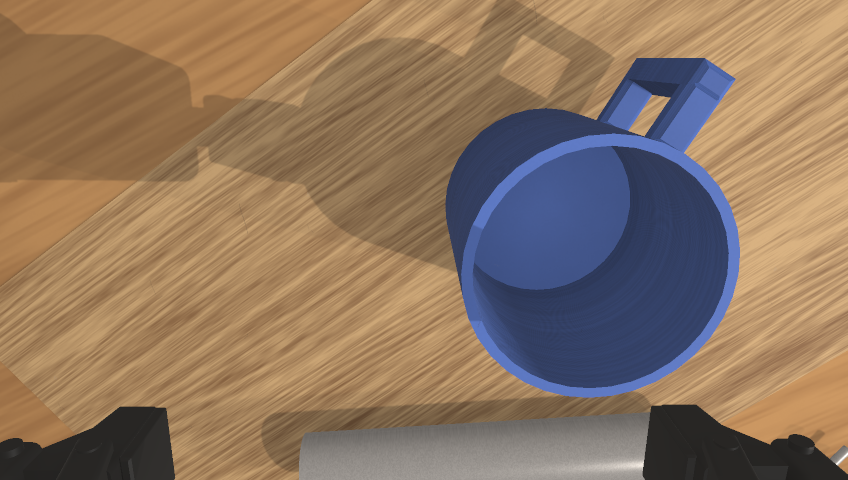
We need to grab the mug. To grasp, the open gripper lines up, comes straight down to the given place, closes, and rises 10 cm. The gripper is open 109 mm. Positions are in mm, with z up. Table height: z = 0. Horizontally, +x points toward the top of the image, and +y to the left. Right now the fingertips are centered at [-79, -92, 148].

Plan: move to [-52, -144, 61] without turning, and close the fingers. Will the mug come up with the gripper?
Yes.

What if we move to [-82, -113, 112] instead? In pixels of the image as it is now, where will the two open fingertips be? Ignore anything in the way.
[291, 376] and [668, 375]
